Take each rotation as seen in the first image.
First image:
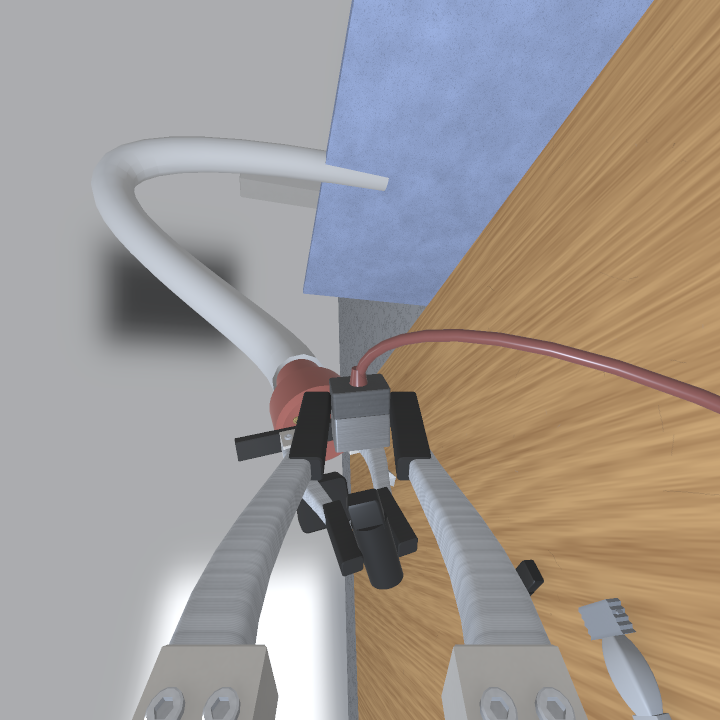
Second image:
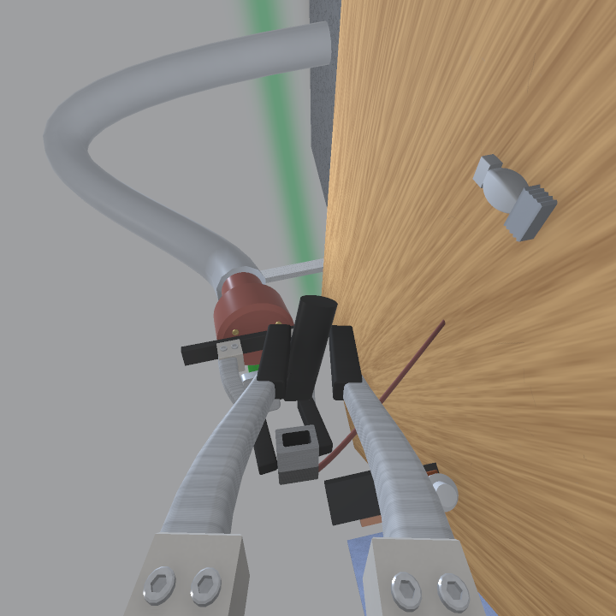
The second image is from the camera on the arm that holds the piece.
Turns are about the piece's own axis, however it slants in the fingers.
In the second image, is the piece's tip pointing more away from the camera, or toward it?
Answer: Away

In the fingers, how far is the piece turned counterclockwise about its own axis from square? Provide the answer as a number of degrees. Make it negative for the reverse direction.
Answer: -17.8

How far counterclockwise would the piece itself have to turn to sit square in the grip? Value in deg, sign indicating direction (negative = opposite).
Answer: 17.8
